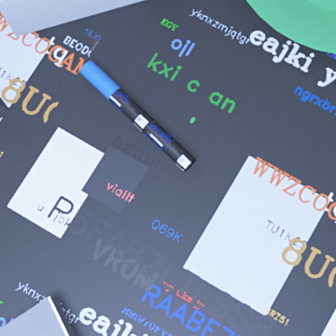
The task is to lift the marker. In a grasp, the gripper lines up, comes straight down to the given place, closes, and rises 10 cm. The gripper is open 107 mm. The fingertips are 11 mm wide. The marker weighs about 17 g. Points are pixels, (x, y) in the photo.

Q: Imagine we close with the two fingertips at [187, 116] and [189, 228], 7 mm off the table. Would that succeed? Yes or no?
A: No
